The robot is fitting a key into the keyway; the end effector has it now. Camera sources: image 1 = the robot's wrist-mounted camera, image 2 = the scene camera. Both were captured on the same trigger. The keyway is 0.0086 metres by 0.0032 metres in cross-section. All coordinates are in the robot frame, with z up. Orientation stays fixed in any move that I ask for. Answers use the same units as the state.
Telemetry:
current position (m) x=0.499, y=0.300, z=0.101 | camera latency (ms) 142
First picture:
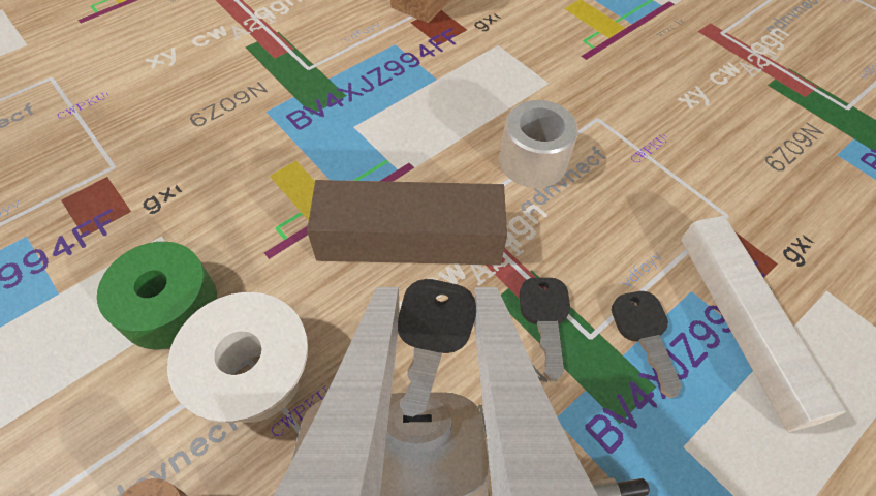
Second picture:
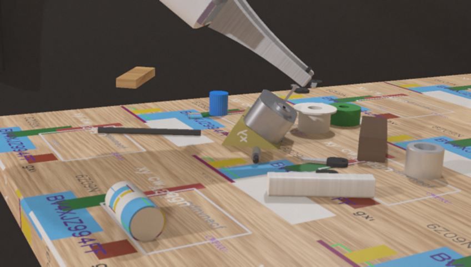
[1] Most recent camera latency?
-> 142 ms
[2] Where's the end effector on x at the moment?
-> 0.499
